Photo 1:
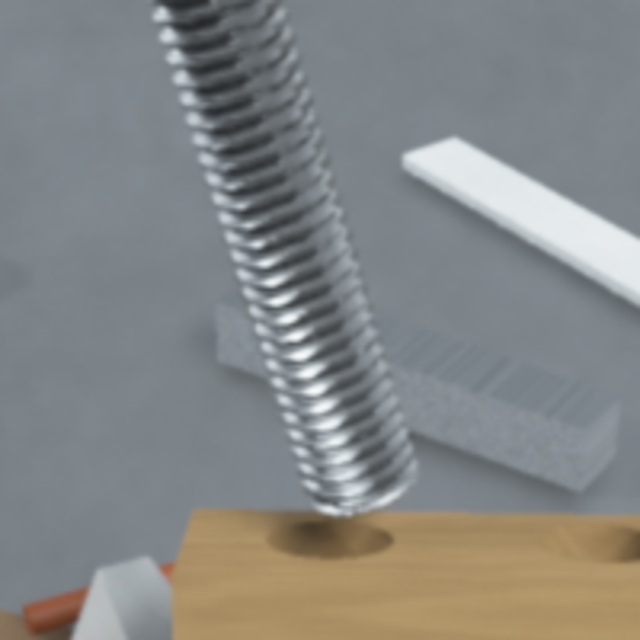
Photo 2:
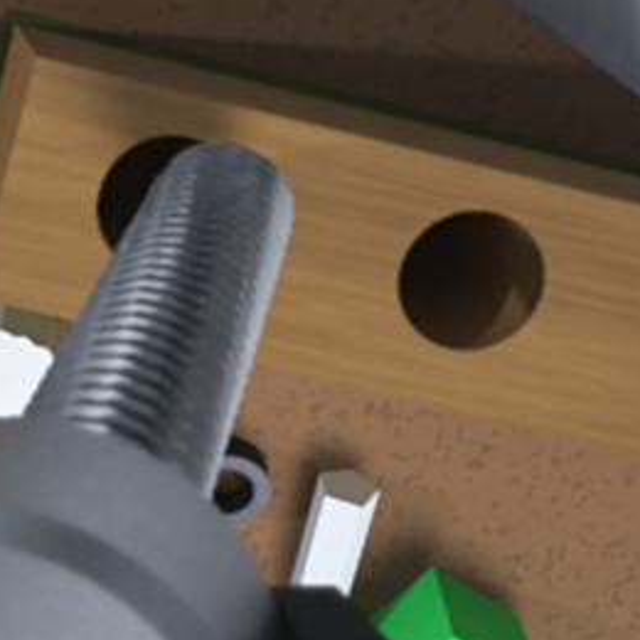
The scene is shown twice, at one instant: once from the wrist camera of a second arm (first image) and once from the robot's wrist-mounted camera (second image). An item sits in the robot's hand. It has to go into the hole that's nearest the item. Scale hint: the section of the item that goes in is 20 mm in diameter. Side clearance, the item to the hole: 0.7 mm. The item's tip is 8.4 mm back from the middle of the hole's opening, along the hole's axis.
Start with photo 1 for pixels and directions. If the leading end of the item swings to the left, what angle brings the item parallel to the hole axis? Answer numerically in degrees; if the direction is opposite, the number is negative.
15

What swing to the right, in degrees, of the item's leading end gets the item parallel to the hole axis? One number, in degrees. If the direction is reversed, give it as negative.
-15

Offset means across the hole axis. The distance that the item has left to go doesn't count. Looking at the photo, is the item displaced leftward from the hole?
No

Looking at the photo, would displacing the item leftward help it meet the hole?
Yes

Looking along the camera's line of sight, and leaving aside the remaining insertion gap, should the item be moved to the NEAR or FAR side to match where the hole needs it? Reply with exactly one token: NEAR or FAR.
NEAR

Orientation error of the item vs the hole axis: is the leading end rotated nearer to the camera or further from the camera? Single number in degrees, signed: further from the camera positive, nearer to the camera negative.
14
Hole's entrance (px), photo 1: [330, 539]
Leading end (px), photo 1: [363, 486]
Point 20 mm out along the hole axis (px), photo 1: [330, 424]
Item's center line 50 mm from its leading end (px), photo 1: [282, 218]
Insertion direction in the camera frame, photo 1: [-0.02, 0.96, 0.28]
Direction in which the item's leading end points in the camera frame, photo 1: [0.23, 0.83, 0.50]
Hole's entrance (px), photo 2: [169, 207]
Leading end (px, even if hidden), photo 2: [222, 205]
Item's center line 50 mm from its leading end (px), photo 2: [155, 361]
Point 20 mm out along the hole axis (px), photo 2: [191, 236]
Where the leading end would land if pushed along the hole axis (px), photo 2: [212, 194]
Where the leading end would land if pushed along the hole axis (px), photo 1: [362, 534]
